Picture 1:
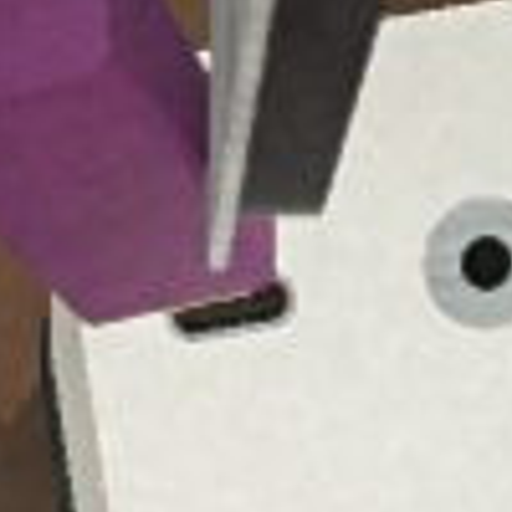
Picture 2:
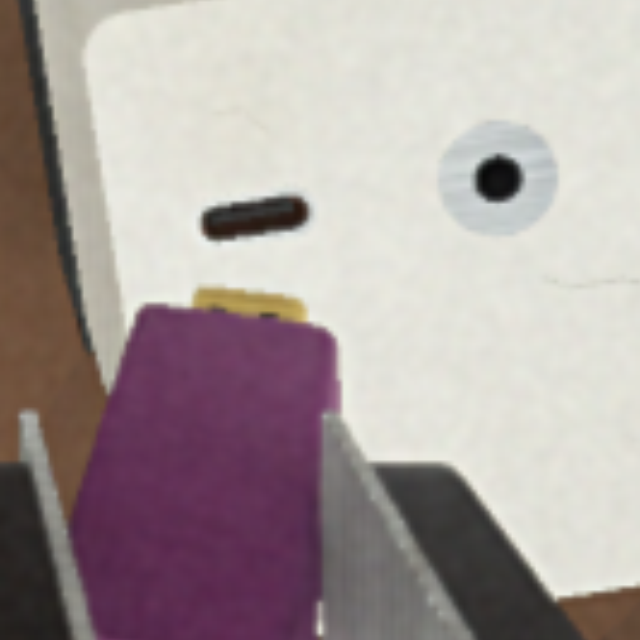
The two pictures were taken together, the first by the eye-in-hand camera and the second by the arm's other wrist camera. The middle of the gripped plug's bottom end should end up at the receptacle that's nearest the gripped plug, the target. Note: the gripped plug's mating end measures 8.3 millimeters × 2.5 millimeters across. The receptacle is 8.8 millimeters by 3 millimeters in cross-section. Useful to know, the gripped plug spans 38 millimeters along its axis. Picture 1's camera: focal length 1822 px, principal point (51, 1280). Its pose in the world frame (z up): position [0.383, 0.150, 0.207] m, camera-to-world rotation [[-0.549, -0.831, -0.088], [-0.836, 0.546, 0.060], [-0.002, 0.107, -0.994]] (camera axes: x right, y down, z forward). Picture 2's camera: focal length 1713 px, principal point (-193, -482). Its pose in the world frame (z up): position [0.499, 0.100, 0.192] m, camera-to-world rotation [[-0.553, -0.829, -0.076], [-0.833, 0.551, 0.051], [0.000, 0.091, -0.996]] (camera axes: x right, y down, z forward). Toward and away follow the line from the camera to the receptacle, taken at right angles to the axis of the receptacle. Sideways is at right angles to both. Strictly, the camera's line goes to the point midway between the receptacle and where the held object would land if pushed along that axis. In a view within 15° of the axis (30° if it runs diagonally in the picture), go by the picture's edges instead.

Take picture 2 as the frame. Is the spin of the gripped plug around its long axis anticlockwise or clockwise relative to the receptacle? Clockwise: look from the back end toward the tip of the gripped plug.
Clockwise
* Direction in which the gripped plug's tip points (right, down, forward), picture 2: [0.36, -0.14, 0.92]
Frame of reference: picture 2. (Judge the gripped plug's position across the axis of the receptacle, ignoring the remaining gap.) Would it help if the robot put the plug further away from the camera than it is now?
No
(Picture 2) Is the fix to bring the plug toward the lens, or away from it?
Toward the lens, 0.8 mm.
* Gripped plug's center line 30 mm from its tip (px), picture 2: (186, 600)
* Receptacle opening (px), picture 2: (254, 217)
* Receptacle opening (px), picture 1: (230, 307)
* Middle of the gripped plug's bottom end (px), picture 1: (206, 286)
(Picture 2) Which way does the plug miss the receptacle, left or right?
left
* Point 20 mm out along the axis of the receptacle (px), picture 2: (332, 366)
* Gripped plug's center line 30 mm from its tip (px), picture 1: (51, 96)
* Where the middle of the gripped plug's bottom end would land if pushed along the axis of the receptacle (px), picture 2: (221, 243)
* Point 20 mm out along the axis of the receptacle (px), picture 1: (261, 174)
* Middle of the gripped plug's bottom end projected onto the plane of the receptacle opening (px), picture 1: (196, 337)
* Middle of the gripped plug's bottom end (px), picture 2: (250, 304)
